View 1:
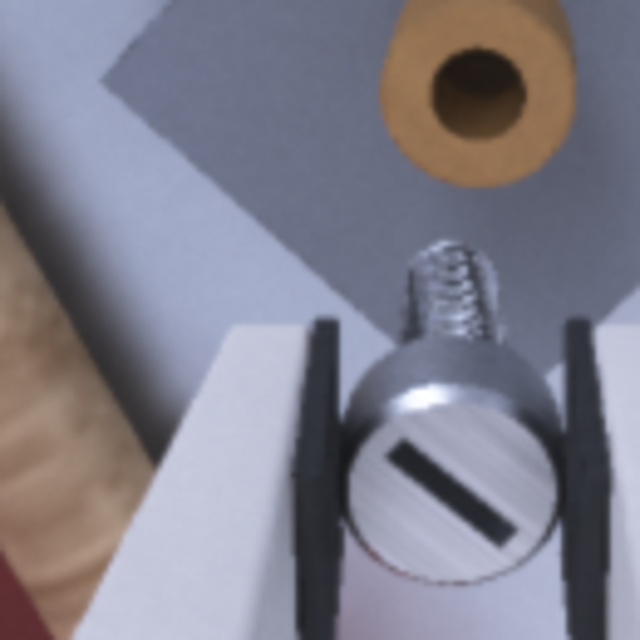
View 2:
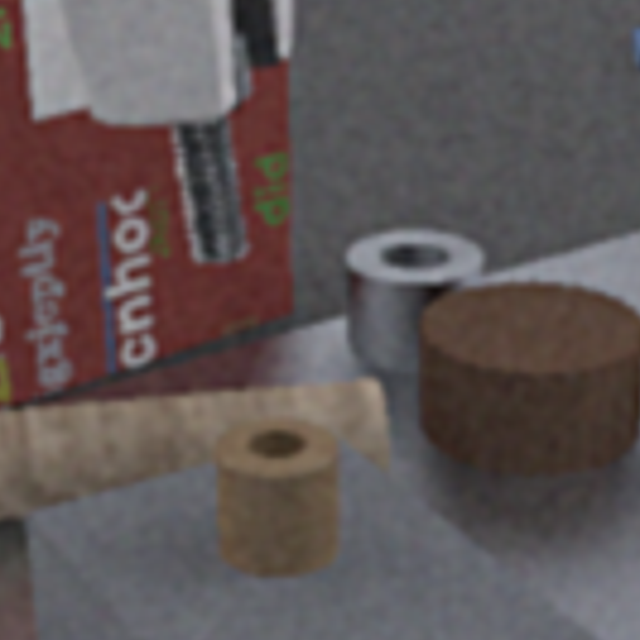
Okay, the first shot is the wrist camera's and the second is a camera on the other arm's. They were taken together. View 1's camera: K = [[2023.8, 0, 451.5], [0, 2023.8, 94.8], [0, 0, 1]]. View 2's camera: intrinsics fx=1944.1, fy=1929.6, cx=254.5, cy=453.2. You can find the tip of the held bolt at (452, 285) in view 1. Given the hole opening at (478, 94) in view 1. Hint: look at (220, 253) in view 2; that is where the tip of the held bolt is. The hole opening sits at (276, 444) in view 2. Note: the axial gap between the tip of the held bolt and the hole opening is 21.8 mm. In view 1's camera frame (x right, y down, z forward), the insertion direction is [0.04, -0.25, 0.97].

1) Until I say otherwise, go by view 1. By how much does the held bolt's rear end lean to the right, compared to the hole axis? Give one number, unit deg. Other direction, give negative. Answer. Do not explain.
3
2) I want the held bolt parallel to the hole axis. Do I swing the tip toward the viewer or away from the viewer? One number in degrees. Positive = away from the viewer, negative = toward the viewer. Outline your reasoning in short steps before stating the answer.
If it were straight, the held bolt would be seen about 20° from end-on
It's seen about 26° from end-on
Its rear end leans 26 - 20 = 6° away from the viewer, so its tip points toward the viewer
So: 6
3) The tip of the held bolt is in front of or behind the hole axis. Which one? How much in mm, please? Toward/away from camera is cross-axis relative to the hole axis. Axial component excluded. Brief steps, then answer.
View 1: tip at (452, 285), hole at (478, 94)
View 2: tip at (220, 253), hole at (276, 444)
Let g be the gap along the axis, d the offset away from view 1's camera, and s the offset to the right in view 1
s ≈ -0.3 mm
In view 1 it looks 11.5 mm out along the axis: 0.25 g + 0.97 d = 11.5
In view 2 it looks 20.6 mm out along the axis: 0.88 g + 0.2 d - 0.42 s = 20.6
Solving: g = 21.9 mm, d = 6.2 mm
So: behind, 6.2 mm
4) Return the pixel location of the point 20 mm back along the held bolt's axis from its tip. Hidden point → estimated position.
(452, 456)
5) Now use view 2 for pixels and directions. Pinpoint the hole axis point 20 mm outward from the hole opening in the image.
(272, 277)
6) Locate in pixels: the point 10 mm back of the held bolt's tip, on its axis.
(206, 165)
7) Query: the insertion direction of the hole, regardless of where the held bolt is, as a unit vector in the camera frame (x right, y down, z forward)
[0.03, 0.88, 0.47]
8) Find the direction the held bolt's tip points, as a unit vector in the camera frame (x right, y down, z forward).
[0.13, 0.87, 0.47]
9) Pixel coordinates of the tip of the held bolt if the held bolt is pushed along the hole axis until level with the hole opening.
(227, 433)
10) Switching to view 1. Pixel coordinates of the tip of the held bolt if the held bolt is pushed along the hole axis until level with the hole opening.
(464, 178)
